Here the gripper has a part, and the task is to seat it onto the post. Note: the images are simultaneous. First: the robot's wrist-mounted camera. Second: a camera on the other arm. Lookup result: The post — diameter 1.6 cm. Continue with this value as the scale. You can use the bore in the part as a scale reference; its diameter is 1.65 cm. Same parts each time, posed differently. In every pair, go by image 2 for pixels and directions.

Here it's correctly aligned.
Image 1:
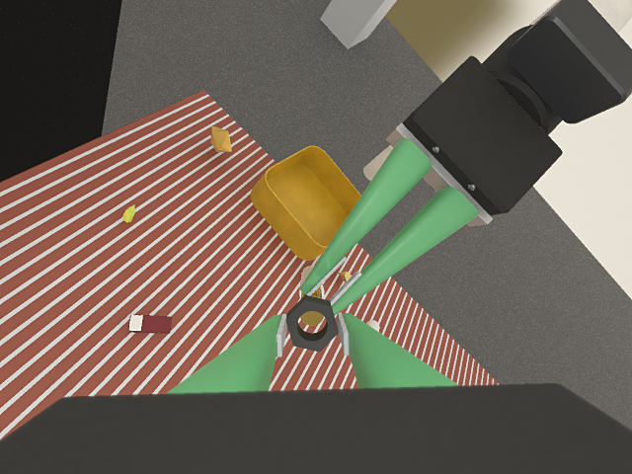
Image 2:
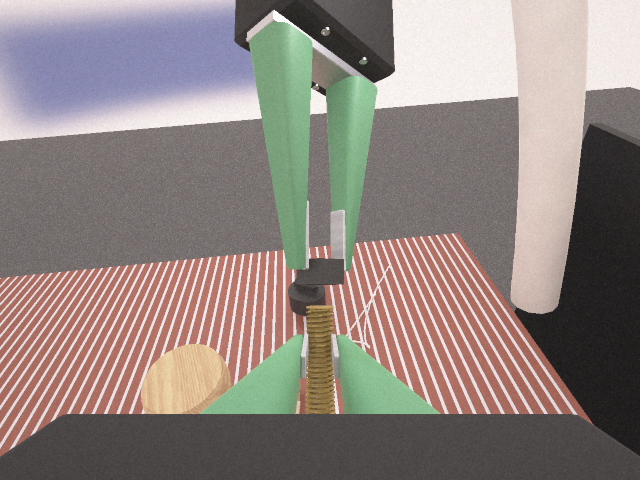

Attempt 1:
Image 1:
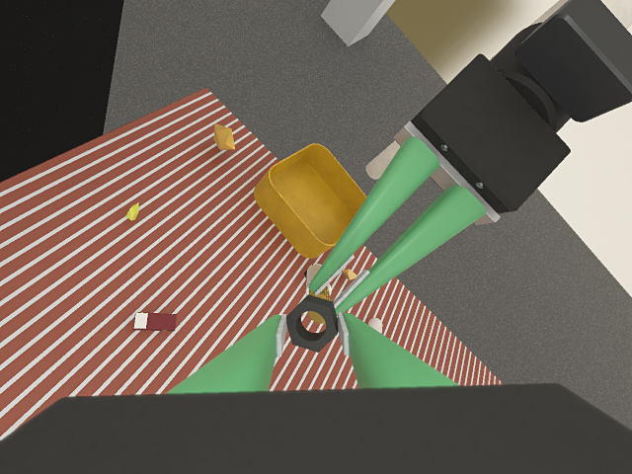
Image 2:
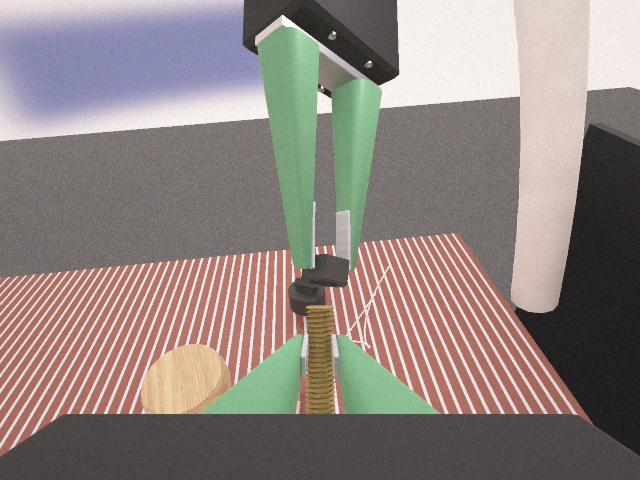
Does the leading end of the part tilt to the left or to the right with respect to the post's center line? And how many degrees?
left, 7.0 deg
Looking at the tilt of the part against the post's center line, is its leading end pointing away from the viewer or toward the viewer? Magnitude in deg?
toward, 7.8 deg
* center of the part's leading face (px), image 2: [323, 283]
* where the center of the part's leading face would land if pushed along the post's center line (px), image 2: [323, 305]

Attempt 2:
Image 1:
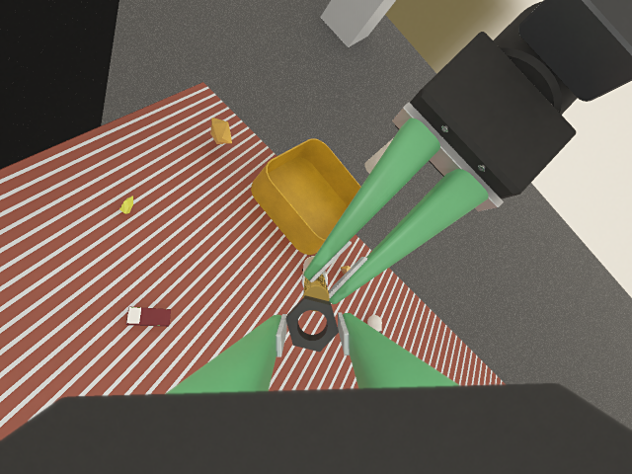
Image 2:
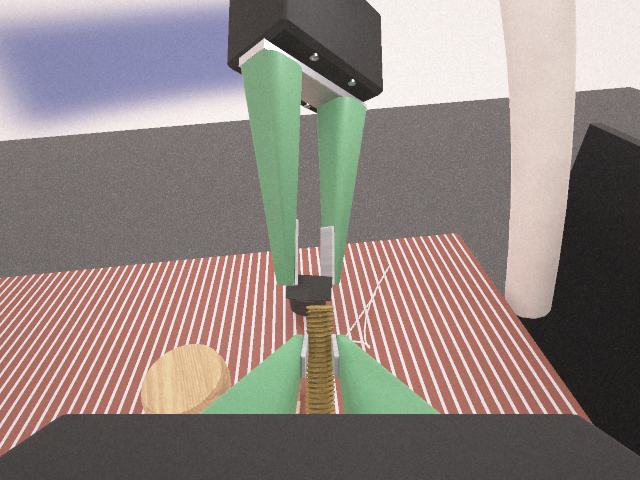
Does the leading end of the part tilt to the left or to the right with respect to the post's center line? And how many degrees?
left, 3.6 deg
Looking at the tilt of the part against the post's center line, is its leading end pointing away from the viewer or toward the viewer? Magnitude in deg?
away, 2.9 deg
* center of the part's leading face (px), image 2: [308, 298]
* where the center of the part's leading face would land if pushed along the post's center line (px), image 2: [308, 305]

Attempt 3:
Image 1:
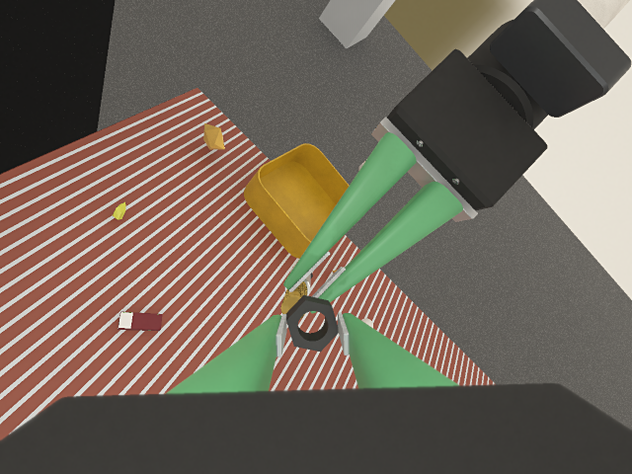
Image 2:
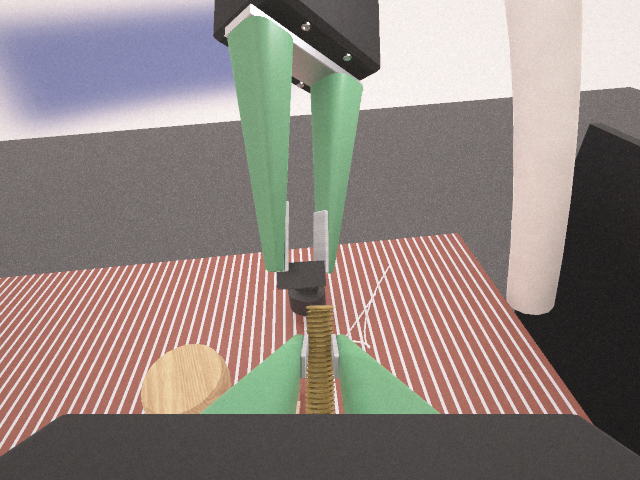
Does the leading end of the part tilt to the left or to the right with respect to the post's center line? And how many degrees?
right, 4.1 deg
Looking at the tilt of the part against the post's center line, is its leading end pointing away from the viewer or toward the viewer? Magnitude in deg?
away, 3.5 deg
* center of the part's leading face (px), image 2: [302, 287]
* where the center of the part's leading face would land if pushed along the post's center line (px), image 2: [302, 306]
